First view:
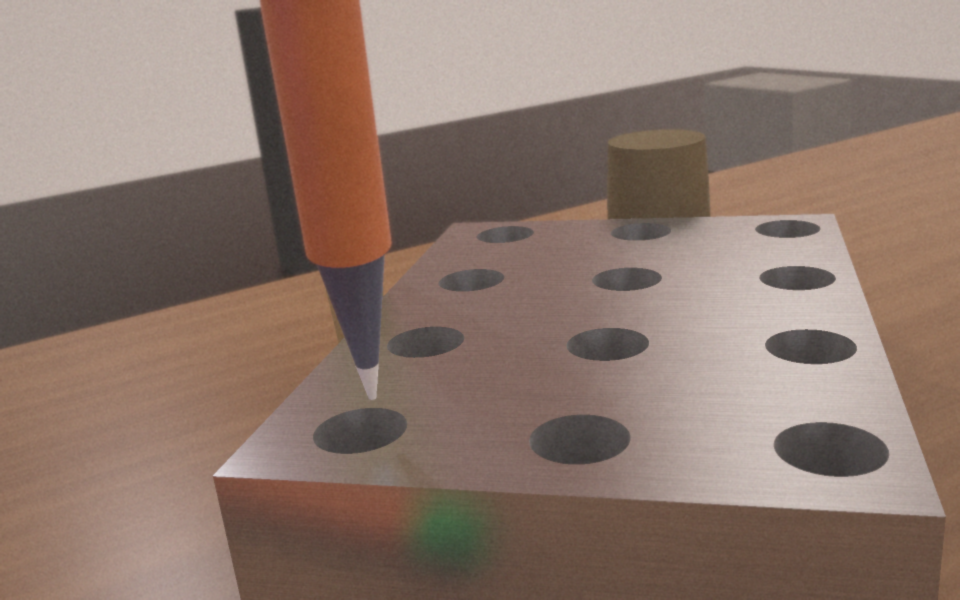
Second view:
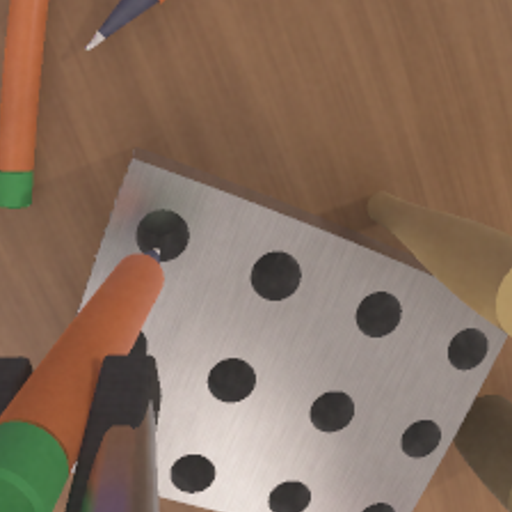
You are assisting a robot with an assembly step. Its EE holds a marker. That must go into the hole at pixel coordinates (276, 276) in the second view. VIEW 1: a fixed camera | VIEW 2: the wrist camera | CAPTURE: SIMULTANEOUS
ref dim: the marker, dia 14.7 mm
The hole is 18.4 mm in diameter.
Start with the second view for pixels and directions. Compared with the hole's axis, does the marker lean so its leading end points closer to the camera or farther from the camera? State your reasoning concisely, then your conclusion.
Leading end at x=157, y=250
50 mm back along its center line: x=126, y=297
If it were straight, that would be at x=160, y=296
The difference has a component of 10.8 px closer to the camera
At about 3.64 px/mm, that's 10.8 / 3.64 = 3.0 mm
Its back end leans asin(3.0 / 50) = 3° that way, so its leading end points farther from the camera
So: Farther

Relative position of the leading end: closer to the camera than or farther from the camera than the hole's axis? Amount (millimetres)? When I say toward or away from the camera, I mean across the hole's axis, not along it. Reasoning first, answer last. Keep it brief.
The second view: leading end at x=157, y=250, hole at x=276, y=276
The first view: leading end at x=372, y=397, hole at x=425, y=341
Let g be the gap along the axis, d the offset away from the second view's camera, and s the offset to the right in the second view
s ≈ -34.9 mm
In the second view it looks -28.9 mm out along the axis: 0.33 g + 0.92 d + 0.21 s = -28.9
In the first view it looks -9.2 mm out along the axis: 0.92 g + 0.14 d + 0.35 s = -9.2
Solving: g = 7.2 mm, d = -26.0 mm
So: 26.0 mm closer

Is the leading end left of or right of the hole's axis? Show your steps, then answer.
Leading end at x=157, y=250, hole at x=276, y=276
Gap along the axis ≈ 7.4 mm
Pushed straight in, it lands at x=157, y=245
Its miss has a component of 100.1 px left
Scale that way ≈ 2.87 px/mm
Offset = 100.1 / 2.87 = 34.9 mm
So: Left

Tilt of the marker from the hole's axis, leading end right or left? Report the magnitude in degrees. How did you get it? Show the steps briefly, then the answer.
Leading end at x=157, y=250
50 mm back along its center line: x=126, y=297
If it were straight, that would be at x=160, y=296
The difference has a component of 31.7 px left
At about 3.76 px/mm, that's 31.7 / 3.76 = 8.4 mm
Its back end leans asin(8.4 / 50) = 10° that way, so its leading end points right
So: 10° right

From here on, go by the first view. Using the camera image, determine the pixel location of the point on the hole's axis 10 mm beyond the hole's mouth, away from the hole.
x=420, y=302

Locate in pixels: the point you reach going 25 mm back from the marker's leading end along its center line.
x=354, y=282

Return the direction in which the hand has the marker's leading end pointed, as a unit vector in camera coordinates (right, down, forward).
[0.07, 0.86, 0.51]

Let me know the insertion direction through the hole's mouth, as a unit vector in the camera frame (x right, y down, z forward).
[0.09, 0.93, 0.35]

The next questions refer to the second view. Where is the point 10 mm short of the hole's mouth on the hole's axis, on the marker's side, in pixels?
x=281, y=284

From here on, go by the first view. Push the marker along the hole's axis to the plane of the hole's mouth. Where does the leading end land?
x=377, y=432
